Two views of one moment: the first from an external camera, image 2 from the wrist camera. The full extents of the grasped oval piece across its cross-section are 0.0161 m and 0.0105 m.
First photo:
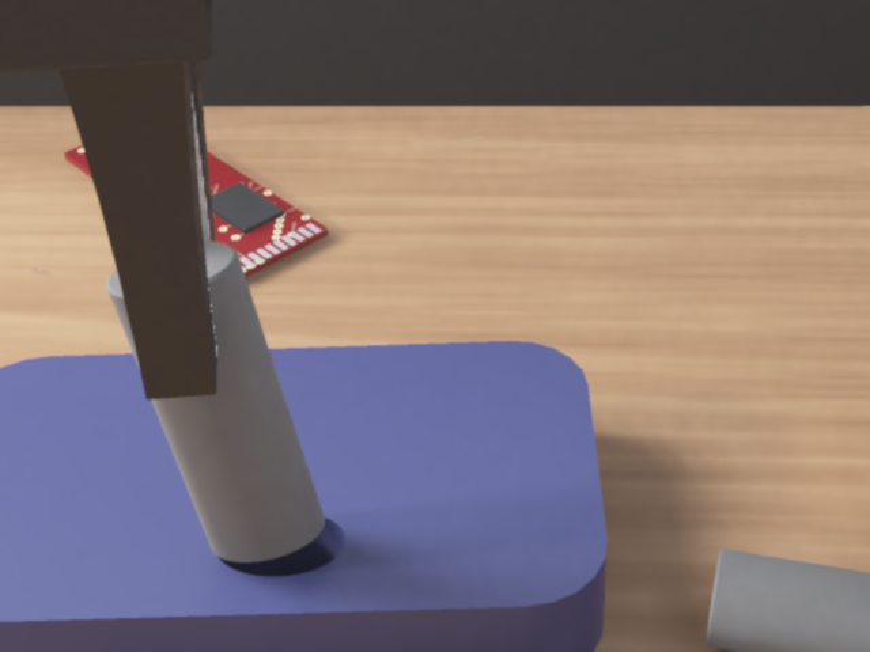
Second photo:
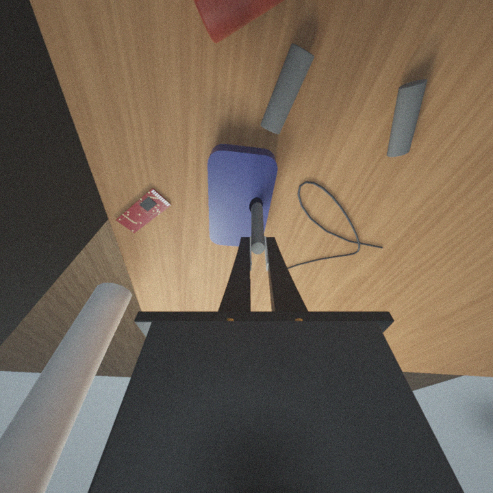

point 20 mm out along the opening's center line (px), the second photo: [256, 218]
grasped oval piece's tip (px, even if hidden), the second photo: [256, 209]
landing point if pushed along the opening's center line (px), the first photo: [270, 548]
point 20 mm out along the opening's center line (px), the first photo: [264, 436]
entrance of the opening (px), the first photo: [280, 543]
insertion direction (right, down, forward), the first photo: [0.04, 0.79, 0.62]
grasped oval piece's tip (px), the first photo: [268, 534]
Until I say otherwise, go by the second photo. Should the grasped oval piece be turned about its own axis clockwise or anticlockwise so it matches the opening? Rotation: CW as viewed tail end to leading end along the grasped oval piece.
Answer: clockwise
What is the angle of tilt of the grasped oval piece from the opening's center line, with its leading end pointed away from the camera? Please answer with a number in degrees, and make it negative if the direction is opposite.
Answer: -8
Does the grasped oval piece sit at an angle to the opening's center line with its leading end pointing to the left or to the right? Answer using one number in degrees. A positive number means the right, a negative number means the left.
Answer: 1
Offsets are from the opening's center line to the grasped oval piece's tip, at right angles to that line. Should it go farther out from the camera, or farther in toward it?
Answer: Farther in toward the camera, 1.4 mm.
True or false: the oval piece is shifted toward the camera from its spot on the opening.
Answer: False
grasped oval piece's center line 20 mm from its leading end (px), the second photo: [257, 224]
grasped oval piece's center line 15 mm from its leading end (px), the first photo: [239, 455]
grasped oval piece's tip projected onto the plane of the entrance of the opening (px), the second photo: [256, 207]
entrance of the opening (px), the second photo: [256, 206]
